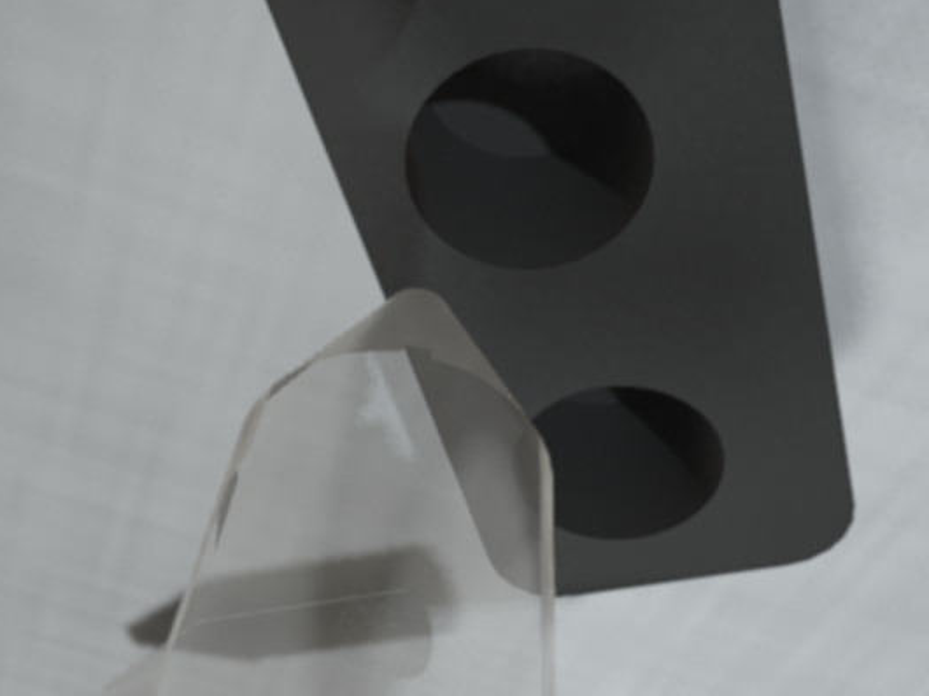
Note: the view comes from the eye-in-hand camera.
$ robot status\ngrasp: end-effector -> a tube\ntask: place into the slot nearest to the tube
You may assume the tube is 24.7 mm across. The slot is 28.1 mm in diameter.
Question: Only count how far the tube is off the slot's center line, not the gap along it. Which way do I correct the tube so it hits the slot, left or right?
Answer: right
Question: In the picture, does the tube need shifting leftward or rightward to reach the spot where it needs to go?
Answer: It needs shifting rightward.
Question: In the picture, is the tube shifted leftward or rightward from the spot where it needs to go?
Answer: It's shifted leftward.
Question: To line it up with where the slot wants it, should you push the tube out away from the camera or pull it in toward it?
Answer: Pull in
